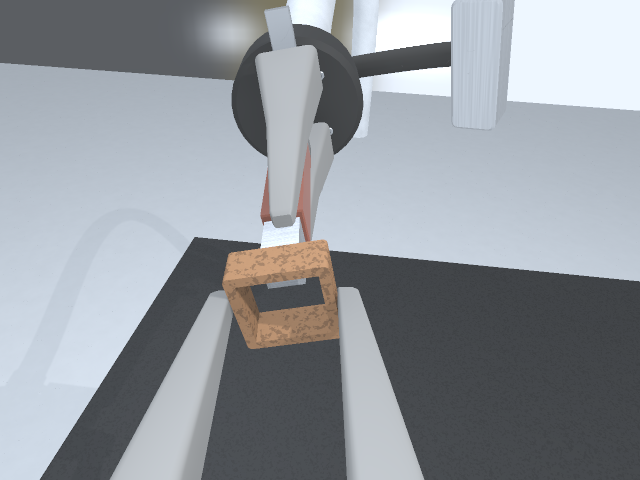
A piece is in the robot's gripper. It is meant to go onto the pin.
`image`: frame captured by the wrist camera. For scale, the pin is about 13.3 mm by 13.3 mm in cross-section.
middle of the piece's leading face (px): [287, 282]
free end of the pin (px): [282, 276]
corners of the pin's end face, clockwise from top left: [265, 267], [293, 264], [298, 284], [272, 288]
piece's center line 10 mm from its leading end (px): [285, 304]
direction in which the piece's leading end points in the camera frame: [-0.02, -0.61, 0.79]
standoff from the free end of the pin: 4.3 mm
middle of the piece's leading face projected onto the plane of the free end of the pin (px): [287, 273]
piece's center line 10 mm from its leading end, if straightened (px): [285, 304]
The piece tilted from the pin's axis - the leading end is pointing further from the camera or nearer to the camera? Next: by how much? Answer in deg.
further, 0.1°
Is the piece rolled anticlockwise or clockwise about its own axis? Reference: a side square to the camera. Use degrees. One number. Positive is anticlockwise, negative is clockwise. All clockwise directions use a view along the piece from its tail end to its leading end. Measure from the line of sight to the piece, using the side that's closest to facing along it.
14.1
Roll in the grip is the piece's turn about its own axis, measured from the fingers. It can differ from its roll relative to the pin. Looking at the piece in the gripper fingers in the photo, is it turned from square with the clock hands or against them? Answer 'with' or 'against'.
against
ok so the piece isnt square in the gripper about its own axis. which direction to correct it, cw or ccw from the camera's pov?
cw
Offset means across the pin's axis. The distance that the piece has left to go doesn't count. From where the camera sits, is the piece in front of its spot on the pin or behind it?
in front
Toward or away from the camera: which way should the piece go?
Away from the camera
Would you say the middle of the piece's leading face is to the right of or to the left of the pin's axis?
right
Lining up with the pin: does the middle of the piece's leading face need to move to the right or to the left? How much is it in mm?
left, 1.6 mm
